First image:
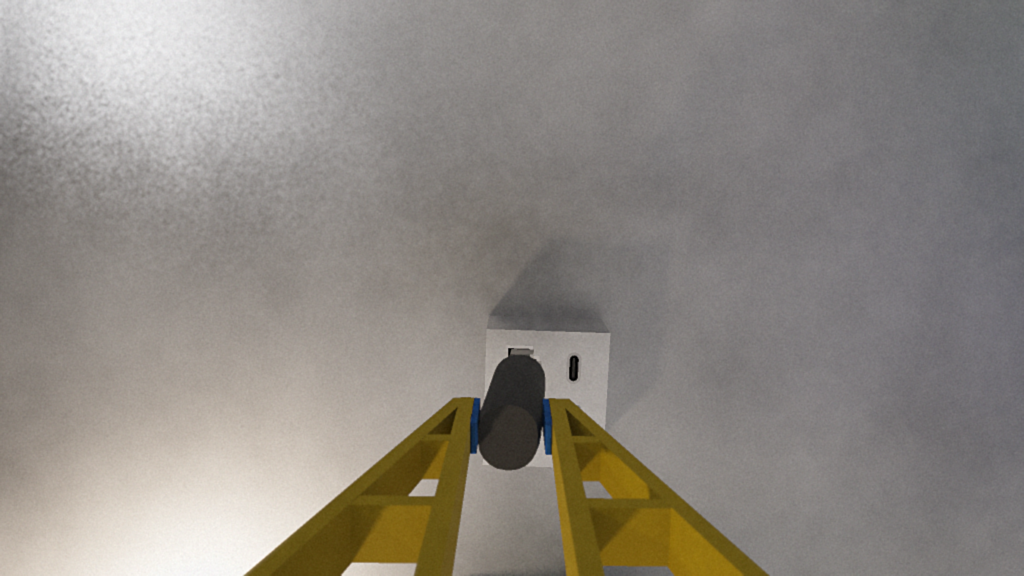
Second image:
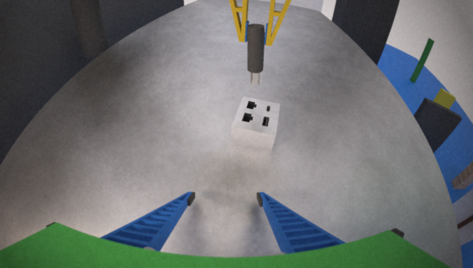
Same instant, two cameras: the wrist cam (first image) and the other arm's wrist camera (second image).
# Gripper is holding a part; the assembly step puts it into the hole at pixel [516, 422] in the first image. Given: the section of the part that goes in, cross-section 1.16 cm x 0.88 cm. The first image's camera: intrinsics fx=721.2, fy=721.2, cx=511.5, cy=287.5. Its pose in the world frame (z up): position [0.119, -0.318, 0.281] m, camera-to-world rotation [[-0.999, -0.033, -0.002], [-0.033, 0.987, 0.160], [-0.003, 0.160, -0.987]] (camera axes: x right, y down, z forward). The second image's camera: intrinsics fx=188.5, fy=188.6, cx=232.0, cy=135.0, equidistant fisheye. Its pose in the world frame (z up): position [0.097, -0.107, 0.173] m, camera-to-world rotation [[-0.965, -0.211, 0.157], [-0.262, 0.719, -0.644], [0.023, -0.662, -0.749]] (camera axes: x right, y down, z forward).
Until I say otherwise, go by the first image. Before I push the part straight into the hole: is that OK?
No. Swing the part's rear end 4 degrees to the right, pivoting on its tip. Shift the part 2.3 mm to the left and 25.0 mm further from the camera. Then slide it straight in.
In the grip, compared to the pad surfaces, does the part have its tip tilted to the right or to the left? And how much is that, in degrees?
4 degrees right
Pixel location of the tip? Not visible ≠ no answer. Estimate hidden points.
(522, 368)
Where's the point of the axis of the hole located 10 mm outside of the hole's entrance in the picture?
(516, 433)
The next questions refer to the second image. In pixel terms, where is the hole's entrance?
(246, 117)
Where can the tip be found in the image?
(254, 82)
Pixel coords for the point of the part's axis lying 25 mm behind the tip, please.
(255, 59)
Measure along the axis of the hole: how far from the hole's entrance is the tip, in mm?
23.4 mm
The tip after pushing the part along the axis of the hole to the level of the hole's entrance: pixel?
(252, 101)
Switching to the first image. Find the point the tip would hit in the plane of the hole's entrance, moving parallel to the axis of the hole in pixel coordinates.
(521, 349)
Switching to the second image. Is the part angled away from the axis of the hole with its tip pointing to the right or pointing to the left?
Right
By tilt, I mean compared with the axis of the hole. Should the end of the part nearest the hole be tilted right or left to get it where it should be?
left
